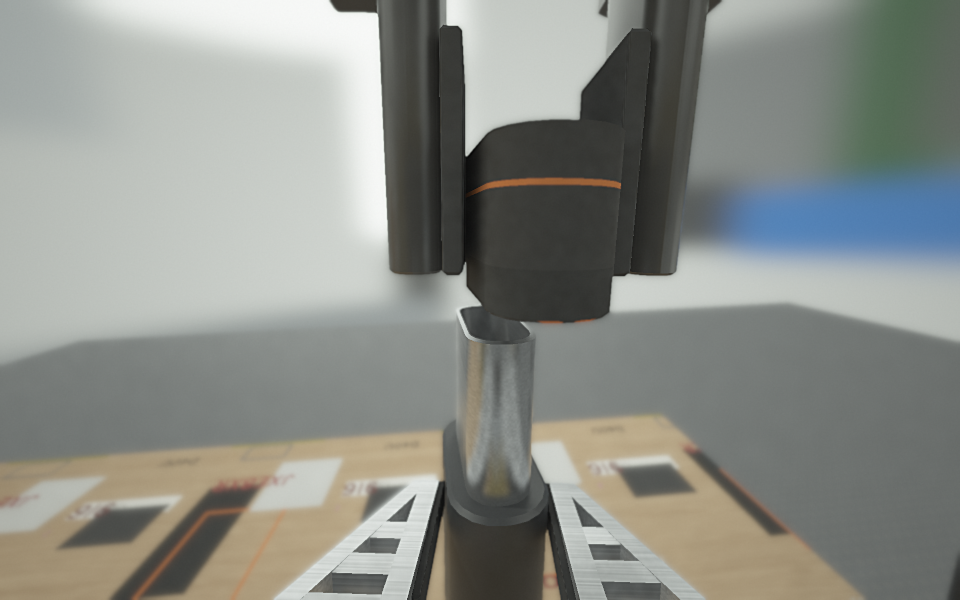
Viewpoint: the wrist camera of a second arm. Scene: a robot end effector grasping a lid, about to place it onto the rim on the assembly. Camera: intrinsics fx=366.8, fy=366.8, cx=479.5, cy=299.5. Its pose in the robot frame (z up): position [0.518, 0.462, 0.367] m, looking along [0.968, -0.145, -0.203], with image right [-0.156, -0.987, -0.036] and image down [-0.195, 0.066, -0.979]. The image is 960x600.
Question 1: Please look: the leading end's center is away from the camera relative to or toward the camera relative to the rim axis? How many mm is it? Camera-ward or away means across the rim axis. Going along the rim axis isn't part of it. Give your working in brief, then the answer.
Leading end at (526, 296), rim at (490, 320)
Gap along the axis ≈ 4.4 mm
Pushed straight on, it lands at (525, 329)
Its miss has a component of 7.9 px toward the camera
Scale that way ≈ 1.92 px/mm
Offset = 7.9 / 1.92 = 4.1 mm
Final answer: 4.1 mm toward
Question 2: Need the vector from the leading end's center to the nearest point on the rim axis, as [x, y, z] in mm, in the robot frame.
[5.1, 3.8, 0.2]
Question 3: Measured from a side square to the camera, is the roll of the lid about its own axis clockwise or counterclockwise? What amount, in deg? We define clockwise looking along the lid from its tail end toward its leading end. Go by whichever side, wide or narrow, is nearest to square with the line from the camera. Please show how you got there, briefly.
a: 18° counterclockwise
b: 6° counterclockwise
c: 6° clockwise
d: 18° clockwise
Across its leading end, its midline runs from (473, 298) to (576, 295)
Square to the camera, that would run from (473, 295) to (581, 298)
So it's rolled about 18° counterclockwise
Final answer: a
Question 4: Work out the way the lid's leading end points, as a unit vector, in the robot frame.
[0.01, 0.04, -1.00]
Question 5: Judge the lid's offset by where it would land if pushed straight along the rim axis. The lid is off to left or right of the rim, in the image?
Right
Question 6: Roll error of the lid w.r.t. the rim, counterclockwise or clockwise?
counterclockwise
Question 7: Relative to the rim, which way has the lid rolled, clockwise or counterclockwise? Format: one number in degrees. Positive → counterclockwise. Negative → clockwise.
2
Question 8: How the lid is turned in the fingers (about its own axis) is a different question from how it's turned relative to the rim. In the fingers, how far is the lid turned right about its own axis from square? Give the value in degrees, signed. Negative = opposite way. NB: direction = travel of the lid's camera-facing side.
10
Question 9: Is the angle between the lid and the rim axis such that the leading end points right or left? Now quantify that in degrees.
0°
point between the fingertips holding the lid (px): (525, 267)
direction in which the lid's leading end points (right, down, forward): [-0.01, 0.98, 0.21]
